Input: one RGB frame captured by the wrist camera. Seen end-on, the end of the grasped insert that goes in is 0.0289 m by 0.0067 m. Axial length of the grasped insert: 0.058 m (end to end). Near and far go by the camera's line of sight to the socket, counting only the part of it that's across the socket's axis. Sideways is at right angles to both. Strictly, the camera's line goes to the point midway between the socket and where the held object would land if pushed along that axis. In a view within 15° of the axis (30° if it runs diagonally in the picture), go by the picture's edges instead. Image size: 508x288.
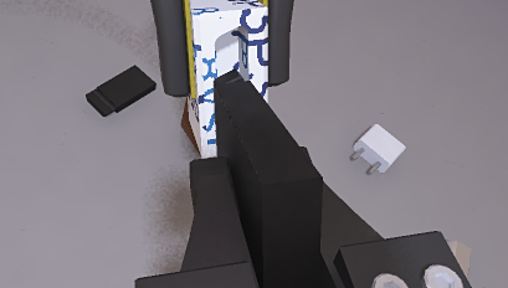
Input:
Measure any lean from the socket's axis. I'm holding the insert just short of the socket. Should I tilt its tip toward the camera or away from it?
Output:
Toward the camera.
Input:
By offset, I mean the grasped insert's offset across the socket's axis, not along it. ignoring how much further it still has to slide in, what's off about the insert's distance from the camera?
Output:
it's too far
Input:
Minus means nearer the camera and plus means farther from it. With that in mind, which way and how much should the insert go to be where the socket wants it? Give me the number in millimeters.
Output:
-5.8 mm
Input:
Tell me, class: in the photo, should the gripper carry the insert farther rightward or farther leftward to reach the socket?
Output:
It should carry it farther rightward.
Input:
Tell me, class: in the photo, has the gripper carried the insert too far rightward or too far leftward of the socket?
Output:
It has carried it too far leftward.
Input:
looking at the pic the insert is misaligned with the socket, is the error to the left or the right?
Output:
to the left
